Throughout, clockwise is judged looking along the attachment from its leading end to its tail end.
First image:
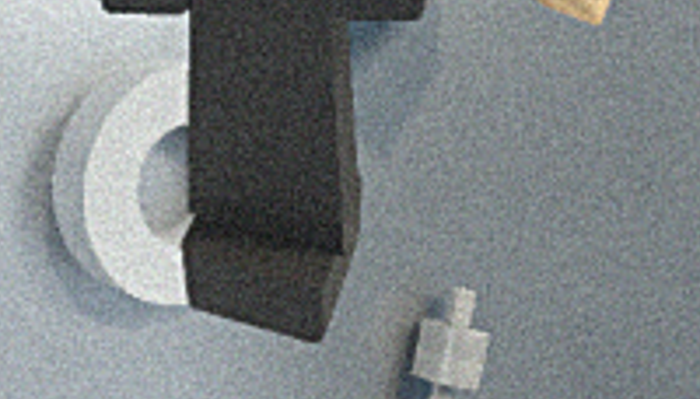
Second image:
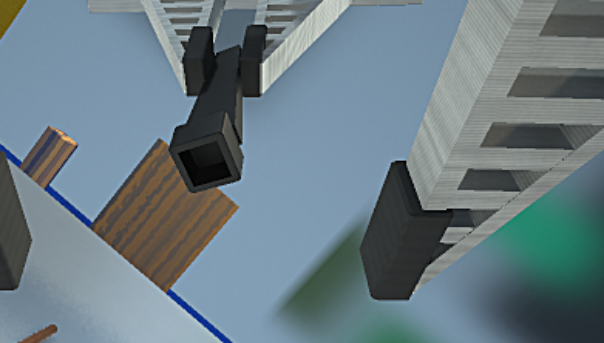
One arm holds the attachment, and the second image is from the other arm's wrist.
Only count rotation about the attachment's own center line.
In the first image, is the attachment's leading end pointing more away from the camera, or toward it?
away
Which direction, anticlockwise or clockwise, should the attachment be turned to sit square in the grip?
clockwise
